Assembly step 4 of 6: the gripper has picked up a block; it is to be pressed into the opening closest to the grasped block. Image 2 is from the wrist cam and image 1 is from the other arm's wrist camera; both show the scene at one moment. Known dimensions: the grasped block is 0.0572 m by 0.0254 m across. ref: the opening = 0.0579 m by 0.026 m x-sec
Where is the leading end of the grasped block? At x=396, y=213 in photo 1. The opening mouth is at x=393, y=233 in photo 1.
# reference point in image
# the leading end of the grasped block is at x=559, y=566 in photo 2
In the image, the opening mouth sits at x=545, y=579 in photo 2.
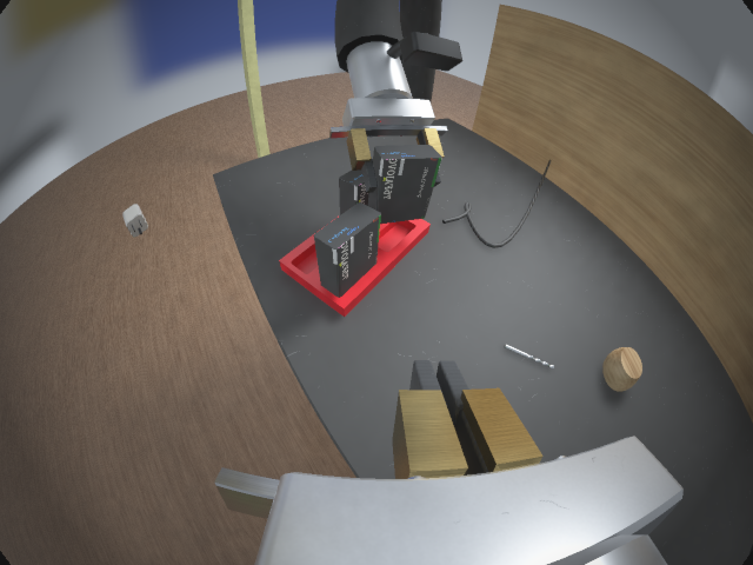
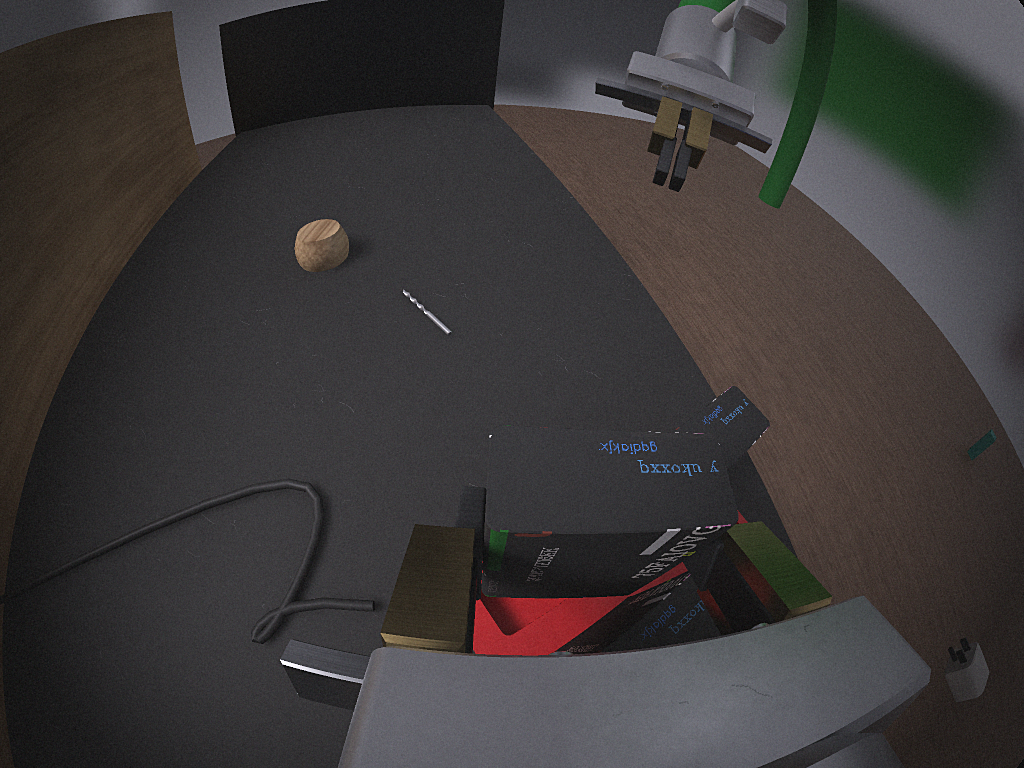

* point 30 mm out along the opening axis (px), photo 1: x=396, y=211
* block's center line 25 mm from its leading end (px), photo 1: x=400, y=194
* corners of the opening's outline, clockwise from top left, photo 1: x=368, y=241, x=398, y=215, x=417, y=225, x=387, y=253
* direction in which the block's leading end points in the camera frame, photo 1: [-0.10, 0.59, 0.80]
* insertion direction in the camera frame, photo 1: [-0.06, 0.61, 0.79]
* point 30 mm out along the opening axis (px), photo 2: x=560, y=564
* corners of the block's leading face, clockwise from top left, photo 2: x=484, y=532, x=627, y=534, x=633, y=595, x=481, y=596
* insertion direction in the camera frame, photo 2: [-0.10, 0.62, 0.78]
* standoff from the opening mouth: 27.6 mm
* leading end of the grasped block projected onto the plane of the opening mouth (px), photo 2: x=545, y=579
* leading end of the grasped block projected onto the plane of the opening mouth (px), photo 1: x=393, y=233

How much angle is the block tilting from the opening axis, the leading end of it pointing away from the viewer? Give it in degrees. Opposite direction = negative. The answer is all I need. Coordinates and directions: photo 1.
1

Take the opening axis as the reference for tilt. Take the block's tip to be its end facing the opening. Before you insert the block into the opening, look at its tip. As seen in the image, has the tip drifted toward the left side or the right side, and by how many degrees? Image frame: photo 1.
The left side, 3 degrees

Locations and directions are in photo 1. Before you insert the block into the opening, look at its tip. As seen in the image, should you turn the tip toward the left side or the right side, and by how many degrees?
The right side, 3 degrees

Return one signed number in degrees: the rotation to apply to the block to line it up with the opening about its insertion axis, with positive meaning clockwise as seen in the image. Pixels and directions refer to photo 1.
-35

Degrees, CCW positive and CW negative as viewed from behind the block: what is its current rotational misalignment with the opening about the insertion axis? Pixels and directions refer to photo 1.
-35°

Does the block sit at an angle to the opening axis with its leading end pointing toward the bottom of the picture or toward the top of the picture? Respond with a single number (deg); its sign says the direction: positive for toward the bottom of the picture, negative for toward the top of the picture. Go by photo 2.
2

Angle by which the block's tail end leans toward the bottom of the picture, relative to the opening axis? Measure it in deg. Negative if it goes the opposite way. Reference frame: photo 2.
-2
